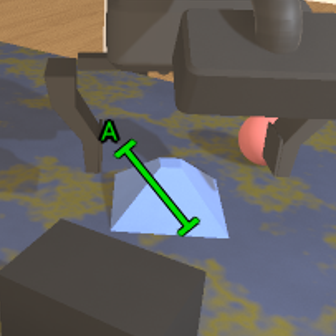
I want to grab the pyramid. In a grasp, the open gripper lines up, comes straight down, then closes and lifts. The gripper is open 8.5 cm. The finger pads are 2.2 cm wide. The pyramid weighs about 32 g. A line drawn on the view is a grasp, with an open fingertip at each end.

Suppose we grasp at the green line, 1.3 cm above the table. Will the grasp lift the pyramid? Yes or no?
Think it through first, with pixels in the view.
Open fingertips: (125, 148) and (188, 226)
Way in: clear.
The fingers overlap it by 1.2 cm from their tips.
They meet a corner or a slope.
That's too steep for friction to hold.
Answer: No
